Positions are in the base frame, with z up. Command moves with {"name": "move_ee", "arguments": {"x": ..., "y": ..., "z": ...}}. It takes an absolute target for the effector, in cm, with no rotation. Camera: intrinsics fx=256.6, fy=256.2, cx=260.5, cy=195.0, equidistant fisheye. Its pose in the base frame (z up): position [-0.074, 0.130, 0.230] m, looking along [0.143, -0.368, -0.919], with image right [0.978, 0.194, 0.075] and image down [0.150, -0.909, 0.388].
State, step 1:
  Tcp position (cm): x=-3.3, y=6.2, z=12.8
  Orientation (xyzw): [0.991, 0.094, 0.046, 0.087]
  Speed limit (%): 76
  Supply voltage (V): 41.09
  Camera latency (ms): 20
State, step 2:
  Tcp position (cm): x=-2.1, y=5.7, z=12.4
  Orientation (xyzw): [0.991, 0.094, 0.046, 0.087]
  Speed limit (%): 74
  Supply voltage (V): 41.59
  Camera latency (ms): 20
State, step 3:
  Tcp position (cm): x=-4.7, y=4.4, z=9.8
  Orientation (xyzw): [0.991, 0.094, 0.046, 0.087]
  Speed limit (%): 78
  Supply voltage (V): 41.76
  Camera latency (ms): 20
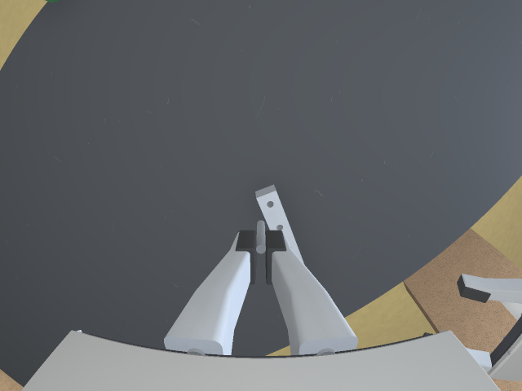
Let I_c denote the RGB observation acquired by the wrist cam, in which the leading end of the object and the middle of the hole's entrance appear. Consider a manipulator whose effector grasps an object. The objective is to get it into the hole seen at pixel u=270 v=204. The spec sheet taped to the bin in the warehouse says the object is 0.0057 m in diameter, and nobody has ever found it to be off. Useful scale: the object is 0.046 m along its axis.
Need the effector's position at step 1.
x=-3.3, y=6.2, z=12.8

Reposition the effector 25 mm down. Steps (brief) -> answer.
Now at x=-4.7, y=4.4, z=9.8
Move by x=0.0, y=0.0, z=-2.5
x: -4.7 + 0.0 = -4.7
y: 4.4 + 0.0 = 4.4
z: 9.8 - 2.5 = 7.3
Final answer: {"name": "move_ee", "arguments": {"x": -4.7, "y": 4.4, "z": 7.3}}

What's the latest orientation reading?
[0.991, 0.094, 0.046, 0.087]
